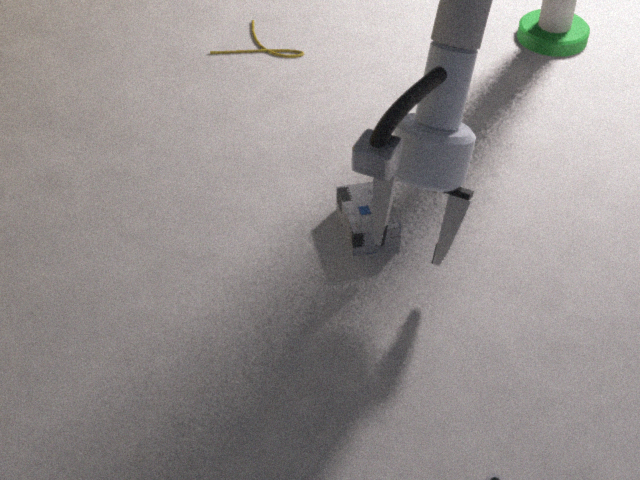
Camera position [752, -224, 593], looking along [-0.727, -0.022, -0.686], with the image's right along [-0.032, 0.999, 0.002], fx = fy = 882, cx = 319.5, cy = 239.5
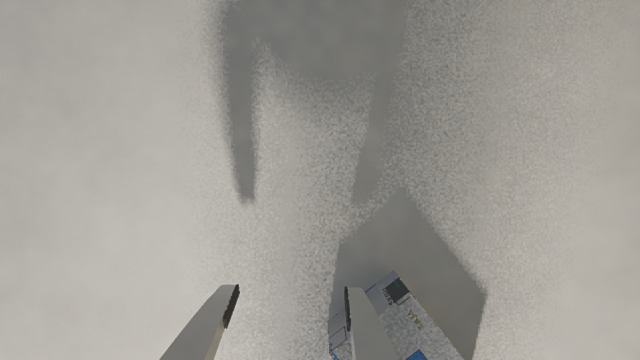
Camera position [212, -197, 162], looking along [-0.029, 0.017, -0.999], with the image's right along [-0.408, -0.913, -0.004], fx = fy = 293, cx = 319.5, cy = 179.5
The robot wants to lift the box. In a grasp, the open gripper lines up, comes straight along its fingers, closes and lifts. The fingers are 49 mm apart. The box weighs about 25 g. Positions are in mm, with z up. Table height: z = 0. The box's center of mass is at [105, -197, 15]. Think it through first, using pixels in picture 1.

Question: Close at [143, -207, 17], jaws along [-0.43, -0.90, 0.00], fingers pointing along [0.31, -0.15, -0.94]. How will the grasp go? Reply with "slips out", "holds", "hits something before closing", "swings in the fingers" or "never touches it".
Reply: Open fingertips: [334, 234] and [380, 250]
Their height above the table: 17 mm
Way in: clear.
The fingers overlap it by 14 mm from their tips.
They meet a corner or a slope.
That's too steep for friction to hold.
Answer: slips out
